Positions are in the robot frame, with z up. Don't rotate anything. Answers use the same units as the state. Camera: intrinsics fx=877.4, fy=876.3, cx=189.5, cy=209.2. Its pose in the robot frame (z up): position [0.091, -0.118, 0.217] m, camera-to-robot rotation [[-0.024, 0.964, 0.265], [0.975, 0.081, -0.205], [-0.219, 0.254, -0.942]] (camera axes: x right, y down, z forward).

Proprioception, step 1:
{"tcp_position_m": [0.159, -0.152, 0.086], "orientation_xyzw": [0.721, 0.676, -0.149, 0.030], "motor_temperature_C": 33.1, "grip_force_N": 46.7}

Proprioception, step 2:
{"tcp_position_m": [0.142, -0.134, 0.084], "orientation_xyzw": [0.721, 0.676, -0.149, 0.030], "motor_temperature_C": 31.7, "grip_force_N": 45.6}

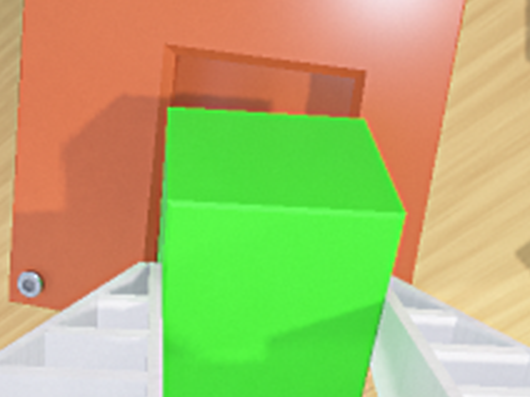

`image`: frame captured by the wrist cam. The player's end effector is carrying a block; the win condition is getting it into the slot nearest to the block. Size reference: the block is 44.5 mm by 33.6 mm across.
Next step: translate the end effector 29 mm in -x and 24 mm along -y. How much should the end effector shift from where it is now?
[-0.029, -0.024, 0.000]
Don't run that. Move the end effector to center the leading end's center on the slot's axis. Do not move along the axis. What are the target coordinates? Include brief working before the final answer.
Now at [0.142, -0.134, 0.084]
Move by [-0.004, -0.003, 0.000]
x: 0.142 - 0.004 = 0.138
y: -0.134 - 0.003 = -0.137
z: 0.084 + 0.000 = 0.084
Final answer: [0.138, -0.137, 0.084]
